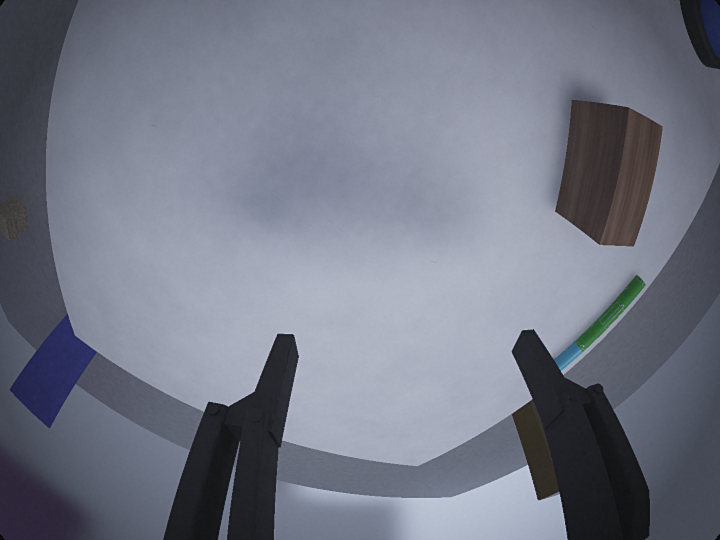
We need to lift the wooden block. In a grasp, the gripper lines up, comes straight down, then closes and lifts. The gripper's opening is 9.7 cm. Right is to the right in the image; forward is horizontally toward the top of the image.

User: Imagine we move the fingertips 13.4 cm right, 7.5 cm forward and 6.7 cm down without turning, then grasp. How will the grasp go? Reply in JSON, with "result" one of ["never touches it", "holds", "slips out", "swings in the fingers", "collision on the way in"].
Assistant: {"result": "holds"}

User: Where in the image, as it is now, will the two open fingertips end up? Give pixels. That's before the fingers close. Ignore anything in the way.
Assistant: (547, 153) and (636, 180)

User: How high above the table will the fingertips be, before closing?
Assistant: 1.4 cm

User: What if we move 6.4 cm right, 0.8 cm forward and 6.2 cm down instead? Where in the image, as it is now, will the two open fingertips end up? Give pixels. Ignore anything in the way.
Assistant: (426, 256) and (557, 259)

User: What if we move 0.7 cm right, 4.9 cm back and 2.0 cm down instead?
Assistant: (327, 376) and (485, 371)

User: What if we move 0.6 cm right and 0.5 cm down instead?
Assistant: (311, 338) and (522, 333)

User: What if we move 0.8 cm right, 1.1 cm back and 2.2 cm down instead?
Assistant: (323, 328) and (506, 325)

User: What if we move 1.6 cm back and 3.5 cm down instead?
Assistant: (312, 318) and (483, 317)

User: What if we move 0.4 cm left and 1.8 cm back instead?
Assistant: (295, 371) and (497, 366)

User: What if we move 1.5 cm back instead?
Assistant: (301, 367) and (505, 362)

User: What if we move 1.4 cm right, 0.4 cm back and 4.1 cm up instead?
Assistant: (322, 446) and (573, 416)
